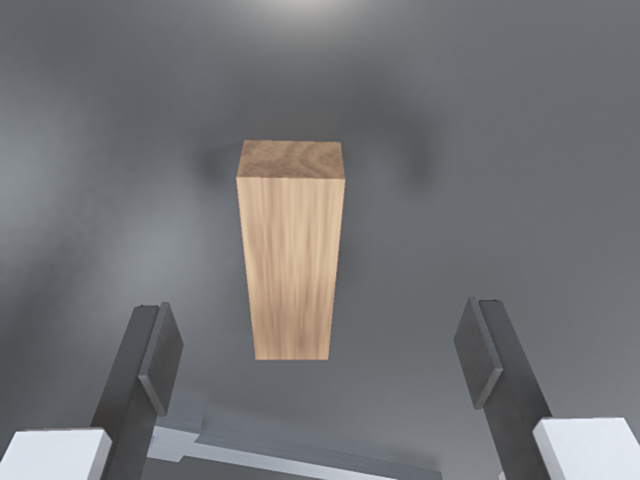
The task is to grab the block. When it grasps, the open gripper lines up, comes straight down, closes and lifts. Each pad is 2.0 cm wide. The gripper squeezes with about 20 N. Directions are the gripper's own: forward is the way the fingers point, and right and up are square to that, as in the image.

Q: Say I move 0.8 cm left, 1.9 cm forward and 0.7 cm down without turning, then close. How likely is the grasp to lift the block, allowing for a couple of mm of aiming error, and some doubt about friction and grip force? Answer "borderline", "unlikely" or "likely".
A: borderline
